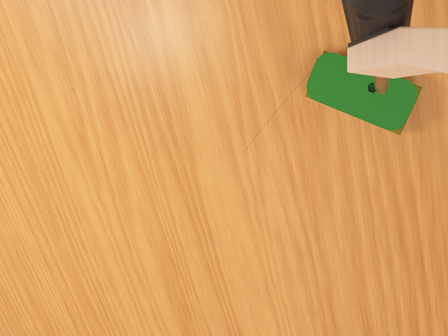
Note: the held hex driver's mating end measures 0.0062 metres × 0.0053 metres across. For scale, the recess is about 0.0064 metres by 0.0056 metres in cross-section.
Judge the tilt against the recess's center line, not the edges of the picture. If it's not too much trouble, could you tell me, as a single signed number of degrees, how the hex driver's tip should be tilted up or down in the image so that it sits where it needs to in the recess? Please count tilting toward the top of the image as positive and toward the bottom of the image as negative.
+6°
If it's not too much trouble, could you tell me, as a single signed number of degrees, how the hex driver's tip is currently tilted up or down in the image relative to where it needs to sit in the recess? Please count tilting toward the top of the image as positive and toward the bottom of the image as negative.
-6°
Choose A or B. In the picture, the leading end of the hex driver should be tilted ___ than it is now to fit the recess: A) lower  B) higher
B
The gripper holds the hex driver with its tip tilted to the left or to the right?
The tip is tilted to the left.
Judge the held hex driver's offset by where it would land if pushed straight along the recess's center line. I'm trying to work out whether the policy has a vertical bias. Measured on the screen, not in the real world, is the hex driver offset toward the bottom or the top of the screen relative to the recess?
Bottom
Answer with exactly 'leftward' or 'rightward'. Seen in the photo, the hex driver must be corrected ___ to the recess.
leftward
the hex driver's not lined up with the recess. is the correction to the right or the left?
to the left
